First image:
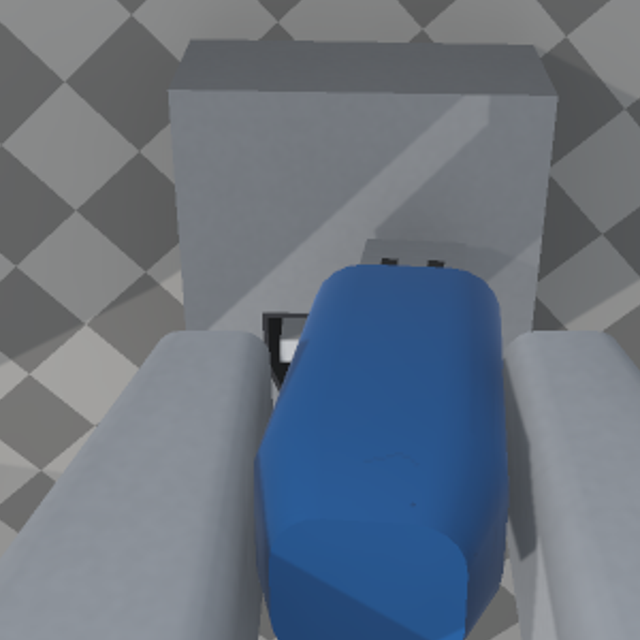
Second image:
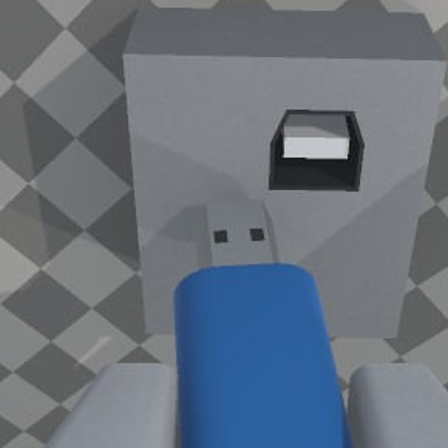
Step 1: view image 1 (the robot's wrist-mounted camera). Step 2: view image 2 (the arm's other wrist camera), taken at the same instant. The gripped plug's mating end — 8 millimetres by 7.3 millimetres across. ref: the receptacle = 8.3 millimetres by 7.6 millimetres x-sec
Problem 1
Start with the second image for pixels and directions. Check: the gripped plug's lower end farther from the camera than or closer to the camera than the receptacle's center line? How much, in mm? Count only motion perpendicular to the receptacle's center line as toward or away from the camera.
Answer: farther, 7.5 mm
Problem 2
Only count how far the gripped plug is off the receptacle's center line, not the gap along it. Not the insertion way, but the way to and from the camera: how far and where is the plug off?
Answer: 7.5 mm too far from the camera
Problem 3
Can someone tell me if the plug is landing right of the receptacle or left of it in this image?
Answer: It's landing left of it.
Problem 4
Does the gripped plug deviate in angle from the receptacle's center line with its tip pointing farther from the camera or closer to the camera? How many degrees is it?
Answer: closer, 8 degrees
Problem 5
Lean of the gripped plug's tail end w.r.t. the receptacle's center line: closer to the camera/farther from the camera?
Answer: farther
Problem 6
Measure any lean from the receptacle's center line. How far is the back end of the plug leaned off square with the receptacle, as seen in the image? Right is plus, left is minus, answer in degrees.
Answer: 6°
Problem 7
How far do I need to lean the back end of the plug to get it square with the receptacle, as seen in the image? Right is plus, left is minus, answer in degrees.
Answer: -6°
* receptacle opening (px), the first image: [317, 355]
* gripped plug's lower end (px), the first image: [415, 282]
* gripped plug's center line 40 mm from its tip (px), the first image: [370, 574]
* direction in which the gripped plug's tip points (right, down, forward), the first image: [0.10, -0.39, 0.92]
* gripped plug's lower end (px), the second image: [233, 227]
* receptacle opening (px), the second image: [316, 151]
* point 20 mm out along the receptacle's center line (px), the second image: [332, 267]
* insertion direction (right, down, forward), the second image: [0.01, -0.65, 0.76]
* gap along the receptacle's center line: 1.3 mm
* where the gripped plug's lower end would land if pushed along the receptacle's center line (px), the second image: [234, 221]
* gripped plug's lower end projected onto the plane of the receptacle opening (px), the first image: [414, 274]
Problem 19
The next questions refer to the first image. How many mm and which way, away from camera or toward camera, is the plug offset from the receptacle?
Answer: 7.8 mm toward the camera.
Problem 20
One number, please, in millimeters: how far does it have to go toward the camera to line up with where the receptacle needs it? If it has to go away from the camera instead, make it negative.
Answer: -7.8 mm
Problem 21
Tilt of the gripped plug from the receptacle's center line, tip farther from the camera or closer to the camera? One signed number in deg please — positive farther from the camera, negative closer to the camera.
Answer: 8
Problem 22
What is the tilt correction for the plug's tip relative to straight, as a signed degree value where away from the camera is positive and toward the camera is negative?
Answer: -8°
